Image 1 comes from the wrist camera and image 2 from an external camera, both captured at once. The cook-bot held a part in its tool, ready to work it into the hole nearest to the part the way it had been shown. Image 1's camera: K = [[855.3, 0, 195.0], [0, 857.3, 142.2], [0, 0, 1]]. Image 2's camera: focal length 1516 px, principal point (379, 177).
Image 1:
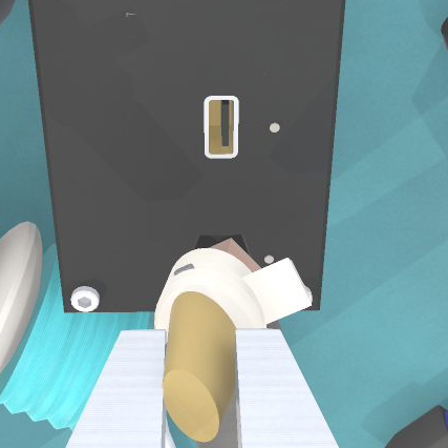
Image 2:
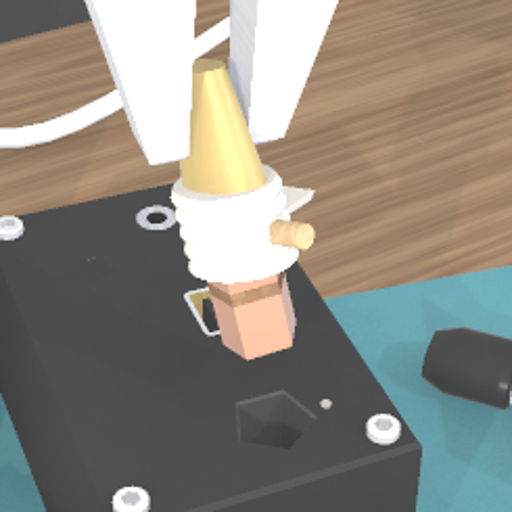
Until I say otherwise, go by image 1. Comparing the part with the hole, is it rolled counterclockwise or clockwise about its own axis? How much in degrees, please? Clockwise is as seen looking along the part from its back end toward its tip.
counterclockwise, 28°

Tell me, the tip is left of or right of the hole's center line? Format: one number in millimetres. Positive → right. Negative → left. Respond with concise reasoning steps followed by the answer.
Tip at (225, 270), hole at (220, 259)
Gap along the axis ≈ 13.1 mm
Pushed straight in, it lands at (223, 232)
Its miss has a component of 4.5 px right
Scale that way ≈ 4.58 px/mm
Offset = 4.5 / 4.58 = 1.0 mm
So: 1.0

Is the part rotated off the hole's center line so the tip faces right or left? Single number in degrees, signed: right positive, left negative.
6

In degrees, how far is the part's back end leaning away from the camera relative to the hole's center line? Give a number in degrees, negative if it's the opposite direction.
-18

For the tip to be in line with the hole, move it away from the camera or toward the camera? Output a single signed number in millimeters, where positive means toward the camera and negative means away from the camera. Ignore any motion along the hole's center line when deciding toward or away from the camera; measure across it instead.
-7.3

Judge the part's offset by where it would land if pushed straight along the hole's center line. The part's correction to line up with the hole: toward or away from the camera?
Away

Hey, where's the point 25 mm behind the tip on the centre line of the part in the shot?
(212, 322)

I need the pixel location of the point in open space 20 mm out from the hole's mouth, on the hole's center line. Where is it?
(223, 321)

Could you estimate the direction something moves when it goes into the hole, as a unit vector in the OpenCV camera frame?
[0.00, -0.51, 0.86]

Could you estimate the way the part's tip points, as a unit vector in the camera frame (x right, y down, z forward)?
[0.13, -0.21, 0.97]

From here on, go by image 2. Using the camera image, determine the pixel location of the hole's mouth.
(273, 419)

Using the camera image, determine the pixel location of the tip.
(263, 340)

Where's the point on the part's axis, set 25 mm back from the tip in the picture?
(232, 217)

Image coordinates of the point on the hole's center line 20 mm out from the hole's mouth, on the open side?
(275, 337)

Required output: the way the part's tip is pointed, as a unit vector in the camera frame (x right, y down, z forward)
[0.19, 0.91, 0.37]

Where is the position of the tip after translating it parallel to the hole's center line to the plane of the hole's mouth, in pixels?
(261, 393)
